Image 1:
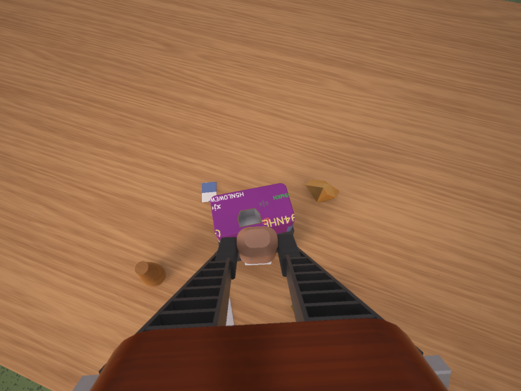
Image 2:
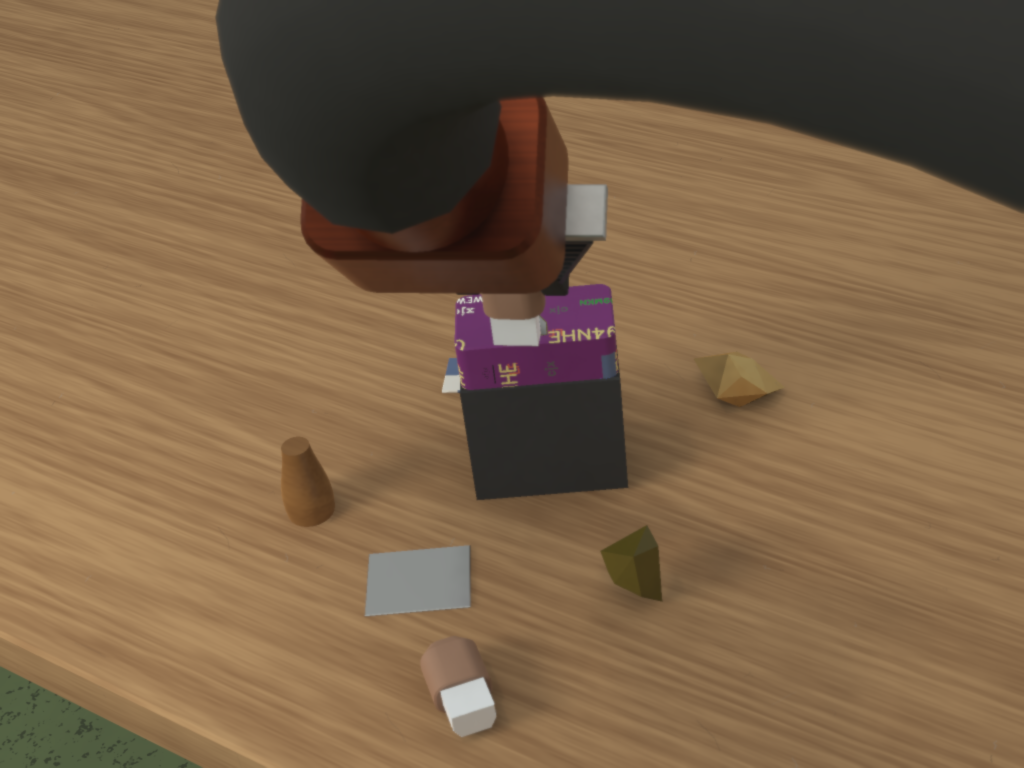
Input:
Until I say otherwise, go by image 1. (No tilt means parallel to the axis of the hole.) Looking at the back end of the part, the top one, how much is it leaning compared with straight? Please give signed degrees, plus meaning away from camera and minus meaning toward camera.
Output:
-2°

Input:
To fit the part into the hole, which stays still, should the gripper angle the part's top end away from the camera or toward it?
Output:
Angle the top end 2 degrees away from the camera.

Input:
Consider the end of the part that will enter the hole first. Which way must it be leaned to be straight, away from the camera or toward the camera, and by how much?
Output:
Toward the camera, 2°

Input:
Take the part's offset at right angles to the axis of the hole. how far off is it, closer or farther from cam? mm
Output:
closer, 41 mm

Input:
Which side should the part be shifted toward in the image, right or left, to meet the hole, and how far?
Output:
Left, 4 mm

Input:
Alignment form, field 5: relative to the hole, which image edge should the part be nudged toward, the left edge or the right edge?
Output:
Left edge

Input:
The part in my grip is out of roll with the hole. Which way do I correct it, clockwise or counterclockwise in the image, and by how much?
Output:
Counterclockwise, by 9°.

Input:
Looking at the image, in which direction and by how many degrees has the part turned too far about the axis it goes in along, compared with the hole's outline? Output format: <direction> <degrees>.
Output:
clockwise 9

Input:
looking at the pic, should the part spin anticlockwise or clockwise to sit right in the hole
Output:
anticlockwise
